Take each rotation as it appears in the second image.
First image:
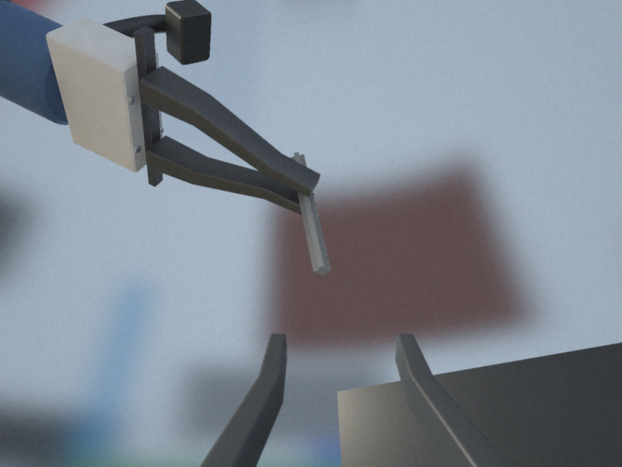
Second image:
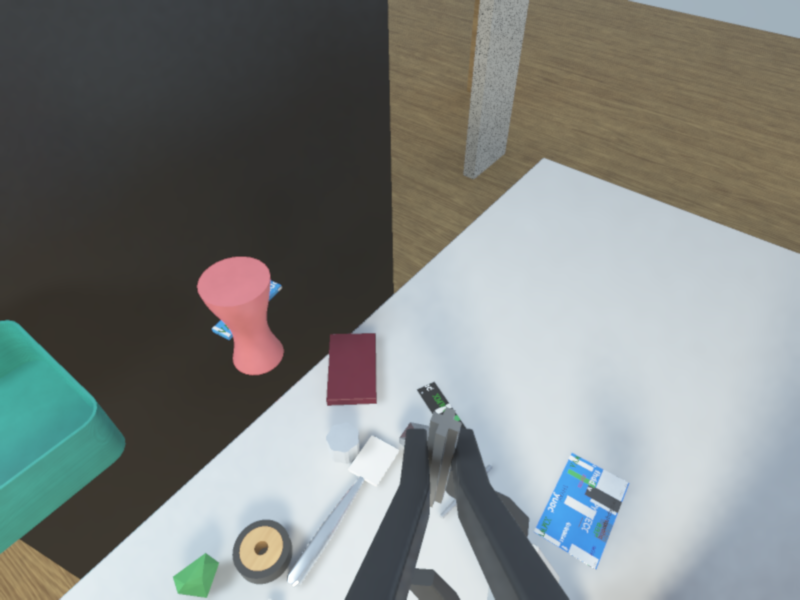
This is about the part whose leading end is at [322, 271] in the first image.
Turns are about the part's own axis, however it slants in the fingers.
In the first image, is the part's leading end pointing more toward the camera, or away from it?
Toward
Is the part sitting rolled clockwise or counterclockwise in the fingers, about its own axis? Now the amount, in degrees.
23 degrees clockwise
